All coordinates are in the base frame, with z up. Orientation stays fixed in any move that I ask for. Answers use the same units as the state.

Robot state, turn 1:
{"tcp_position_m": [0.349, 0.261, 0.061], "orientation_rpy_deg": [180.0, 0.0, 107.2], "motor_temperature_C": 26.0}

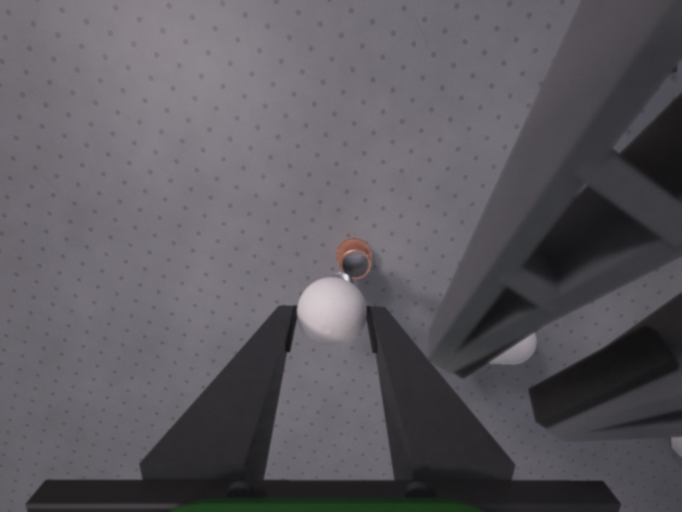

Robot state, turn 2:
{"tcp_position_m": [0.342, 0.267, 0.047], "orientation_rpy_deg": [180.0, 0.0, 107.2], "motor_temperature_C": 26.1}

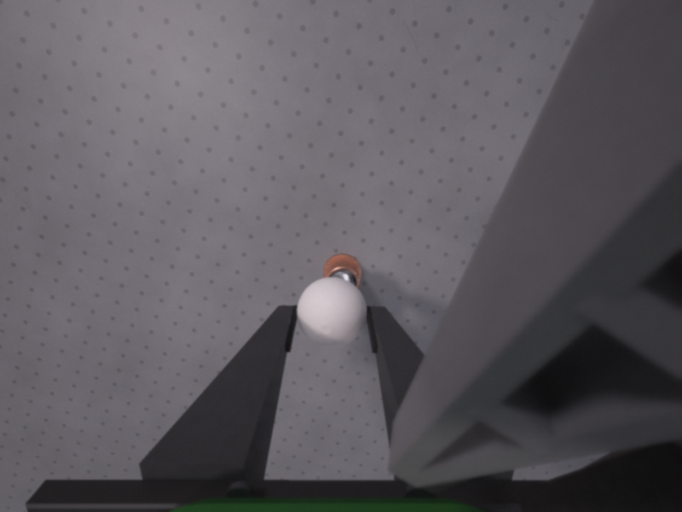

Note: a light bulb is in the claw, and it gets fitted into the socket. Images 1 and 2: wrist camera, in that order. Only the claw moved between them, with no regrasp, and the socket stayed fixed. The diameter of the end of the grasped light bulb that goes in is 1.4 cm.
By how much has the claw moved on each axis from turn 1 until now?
[-0.007, 0.006, -0.014]
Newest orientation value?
[180.0, 0.0, 107.2]
